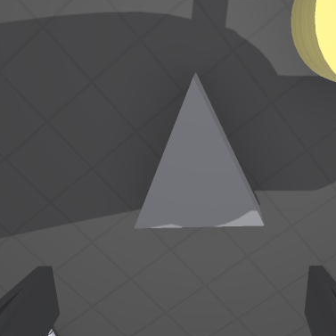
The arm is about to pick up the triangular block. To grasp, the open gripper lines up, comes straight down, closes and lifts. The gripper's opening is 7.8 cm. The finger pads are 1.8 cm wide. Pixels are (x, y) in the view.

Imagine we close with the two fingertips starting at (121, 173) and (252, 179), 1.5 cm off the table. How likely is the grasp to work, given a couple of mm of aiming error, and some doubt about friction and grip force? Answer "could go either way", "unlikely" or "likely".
could go either way
